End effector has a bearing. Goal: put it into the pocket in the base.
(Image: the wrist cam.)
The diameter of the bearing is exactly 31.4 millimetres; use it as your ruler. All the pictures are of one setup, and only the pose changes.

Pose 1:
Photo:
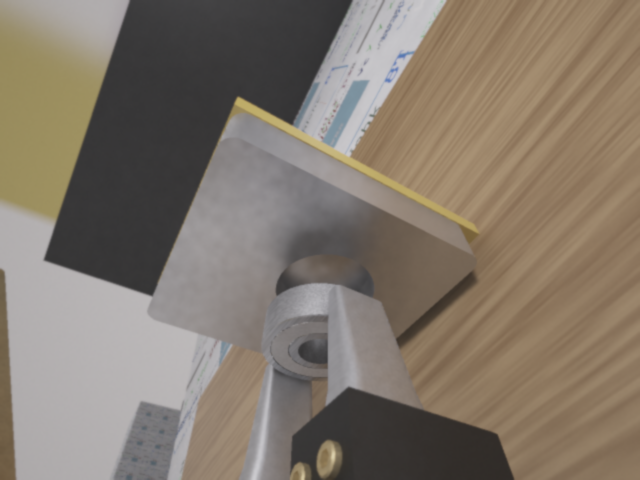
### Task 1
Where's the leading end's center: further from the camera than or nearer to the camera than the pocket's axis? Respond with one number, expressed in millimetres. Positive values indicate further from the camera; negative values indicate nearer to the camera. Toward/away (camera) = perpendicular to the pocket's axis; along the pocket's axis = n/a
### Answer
-3.1

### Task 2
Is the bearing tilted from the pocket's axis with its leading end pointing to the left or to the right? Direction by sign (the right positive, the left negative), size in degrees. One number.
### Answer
2
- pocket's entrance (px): (325, 291)

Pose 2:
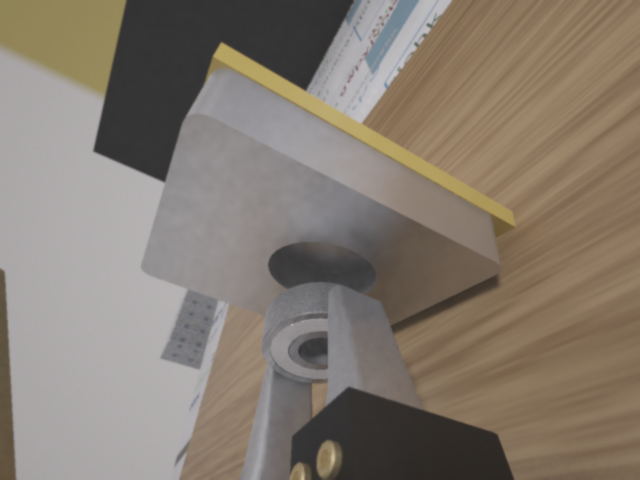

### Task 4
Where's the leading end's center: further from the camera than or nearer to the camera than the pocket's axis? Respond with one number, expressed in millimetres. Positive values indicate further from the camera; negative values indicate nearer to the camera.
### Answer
6.7

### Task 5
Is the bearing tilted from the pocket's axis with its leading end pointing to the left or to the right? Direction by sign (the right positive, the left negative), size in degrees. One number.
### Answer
-7
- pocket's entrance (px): (321, 274)

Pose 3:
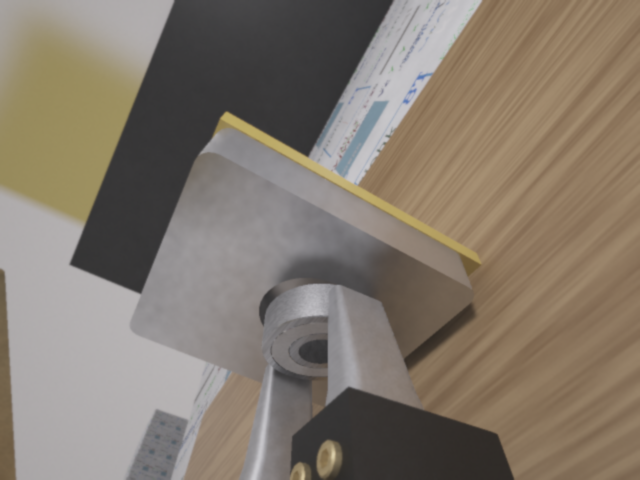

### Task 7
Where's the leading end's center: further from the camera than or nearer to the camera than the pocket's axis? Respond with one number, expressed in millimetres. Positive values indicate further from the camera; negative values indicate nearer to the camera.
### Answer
-4.4

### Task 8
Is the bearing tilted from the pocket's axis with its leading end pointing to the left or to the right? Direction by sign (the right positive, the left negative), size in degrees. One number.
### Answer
-5
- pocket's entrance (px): (310, 317)

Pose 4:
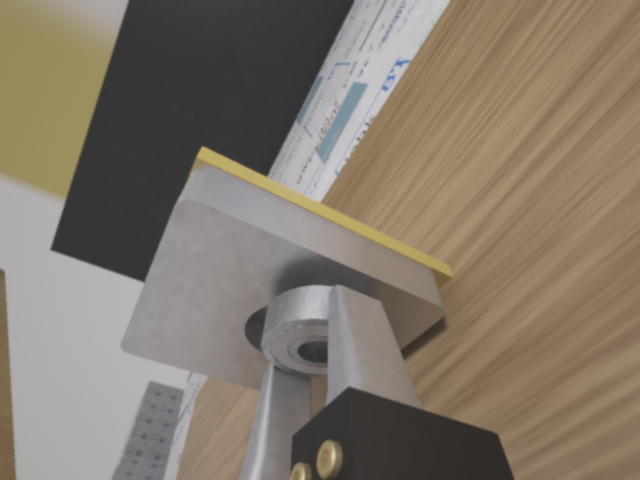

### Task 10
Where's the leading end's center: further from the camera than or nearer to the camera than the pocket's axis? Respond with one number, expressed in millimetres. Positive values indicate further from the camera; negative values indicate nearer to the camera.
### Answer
-15.3

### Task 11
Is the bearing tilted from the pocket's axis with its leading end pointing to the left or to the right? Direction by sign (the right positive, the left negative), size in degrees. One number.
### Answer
2
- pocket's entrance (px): (293, 334)

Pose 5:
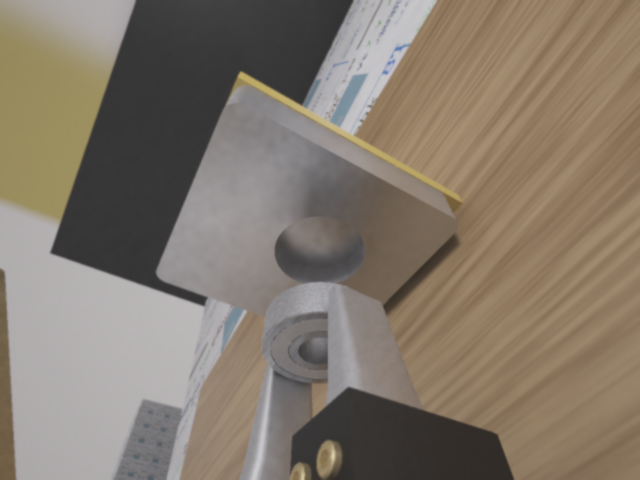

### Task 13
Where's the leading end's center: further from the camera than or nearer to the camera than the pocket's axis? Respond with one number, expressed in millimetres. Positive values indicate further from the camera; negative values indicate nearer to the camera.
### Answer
0.0

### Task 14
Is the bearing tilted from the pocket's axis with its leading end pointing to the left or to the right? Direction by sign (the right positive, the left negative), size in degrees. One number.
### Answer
0
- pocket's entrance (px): (319, 253)

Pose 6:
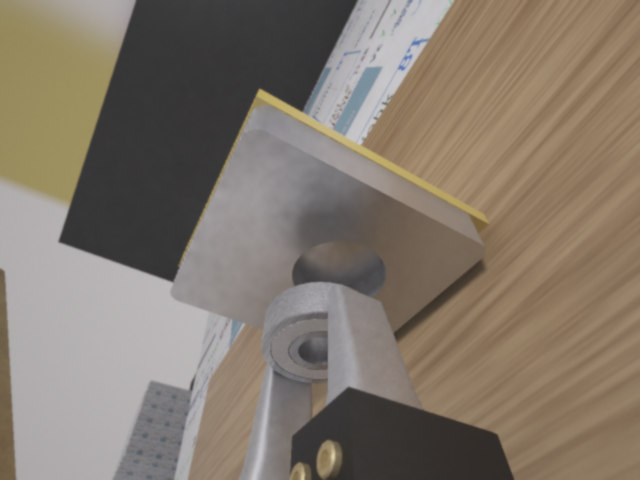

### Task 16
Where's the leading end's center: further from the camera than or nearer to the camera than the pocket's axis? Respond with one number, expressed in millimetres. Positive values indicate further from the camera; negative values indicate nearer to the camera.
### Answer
-4.0

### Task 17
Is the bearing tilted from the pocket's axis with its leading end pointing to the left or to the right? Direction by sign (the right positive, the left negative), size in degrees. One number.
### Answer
-1
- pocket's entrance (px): (338, 276)

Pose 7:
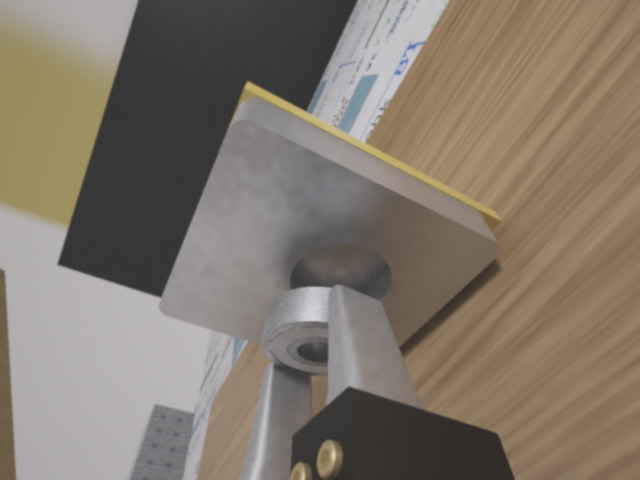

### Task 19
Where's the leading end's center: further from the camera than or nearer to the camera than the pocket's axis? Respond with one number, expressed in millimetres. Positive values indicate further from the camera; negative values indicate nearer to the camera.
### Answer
1.3

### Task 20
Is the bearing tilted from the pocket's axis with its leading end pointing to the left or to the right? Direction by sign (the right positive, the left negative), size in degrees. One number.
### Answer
6
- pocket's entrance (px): (340, 283)

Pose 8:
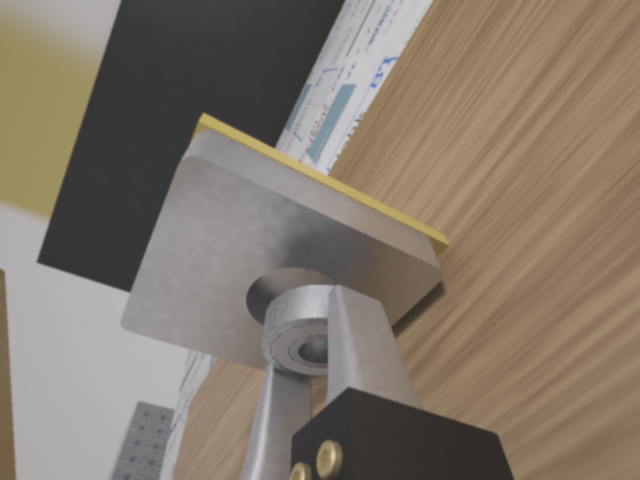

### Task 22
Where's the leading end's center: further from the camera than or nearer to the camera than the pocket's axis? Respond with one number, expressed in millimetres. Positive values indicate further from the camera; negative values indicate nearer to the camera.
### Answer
-7.6

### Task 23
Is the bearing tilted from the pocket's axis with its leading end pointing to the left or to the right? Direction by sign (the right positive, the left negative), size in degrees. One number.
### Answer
2
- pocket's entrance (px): (295, 303)
